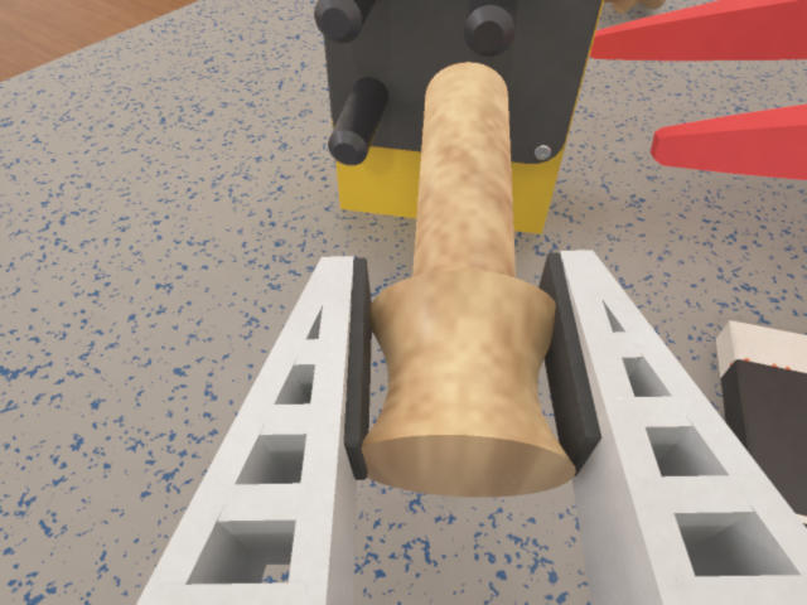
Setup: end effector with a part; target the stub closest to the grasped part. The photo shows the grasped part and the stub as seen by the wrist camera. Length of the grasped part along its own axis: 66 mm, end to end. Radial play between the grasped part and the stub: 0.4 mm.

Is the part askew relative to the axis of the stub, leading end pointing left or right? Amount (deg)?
Left, 6.7 degrees
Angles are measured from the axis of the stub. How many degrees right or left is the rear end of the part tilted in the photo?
6.7° right.
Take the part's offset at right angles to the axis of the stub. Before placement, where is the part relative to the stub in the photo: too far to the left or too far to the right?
It's too far to the left.
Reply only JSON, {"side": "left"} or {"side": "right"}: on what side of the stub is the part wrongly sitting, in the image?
{"side": "left"}
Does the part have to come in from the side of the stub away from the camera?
Yes
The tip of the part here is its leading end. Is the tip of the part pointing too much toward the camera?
Yes
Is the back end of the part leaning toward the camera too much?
No
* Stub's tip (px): (488, 36)
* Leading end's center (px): (466, 97)
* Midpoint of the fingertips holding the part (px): (454, 280)
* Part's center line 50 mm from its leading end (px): (462, 349)
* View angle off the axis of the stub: 23.5 degrees
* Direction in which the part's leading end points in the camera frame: [0.07, -0.85, 0.52]
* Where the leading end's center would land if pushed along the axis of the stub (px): (474, 56)
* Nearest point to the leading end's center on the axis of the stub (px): (481, 76)
